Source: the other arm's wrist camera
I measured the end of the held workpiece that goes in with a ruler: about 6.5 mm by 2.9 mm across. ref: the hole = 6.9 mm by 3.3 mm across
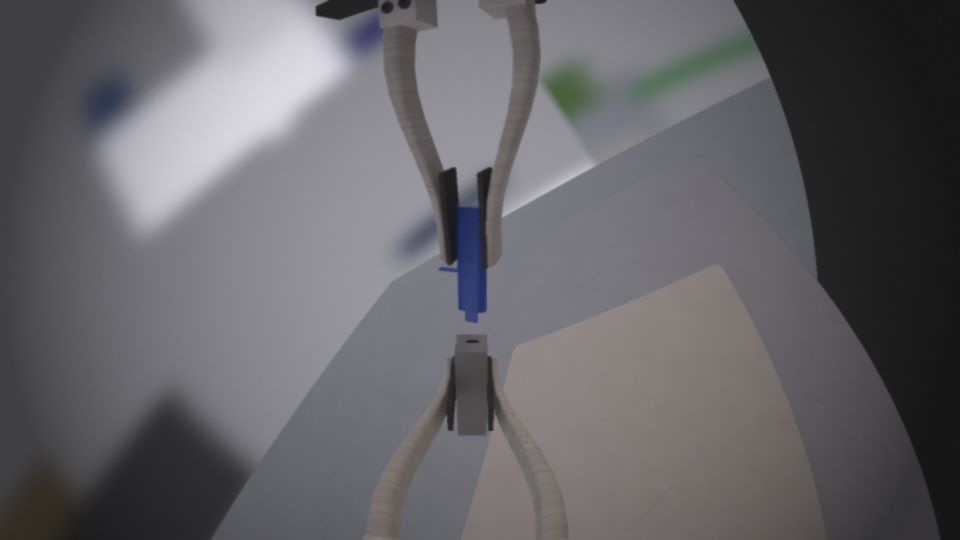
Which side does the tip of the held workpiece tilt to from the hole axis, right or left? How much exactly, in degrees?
0°

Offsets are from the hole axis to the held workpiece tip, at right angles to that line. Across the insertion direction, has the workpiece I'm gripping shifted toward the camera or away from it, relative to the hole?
It has shifted away from the camera.

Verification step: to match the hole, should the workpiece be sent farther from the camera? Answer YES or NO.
NO

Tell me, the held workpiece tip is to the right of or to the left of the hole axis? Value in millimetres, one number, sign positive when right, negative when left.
0.0

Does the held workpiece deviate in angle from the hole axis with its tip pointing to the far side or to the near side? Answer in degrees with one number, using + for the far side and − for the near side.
0

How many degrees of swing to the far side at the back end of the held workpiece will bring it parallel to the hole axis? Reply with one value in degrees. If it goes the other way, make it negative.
0

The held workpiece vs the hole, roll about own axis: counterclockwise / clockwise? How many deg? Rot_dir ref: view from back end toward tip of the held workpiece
Hard to tell from this view: somewhere between 38° clockwise and 3° clockwise. A closer look or another angle would help.
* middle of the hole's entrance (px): (472, 341)
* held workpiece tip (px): (472, 321)
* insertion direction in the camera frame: [0.00, 0.95, 0.30]
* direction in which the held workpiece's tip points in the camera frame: [0.00, 0.95, 0.30]
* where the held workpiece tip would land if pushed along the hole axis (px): (472, 339)
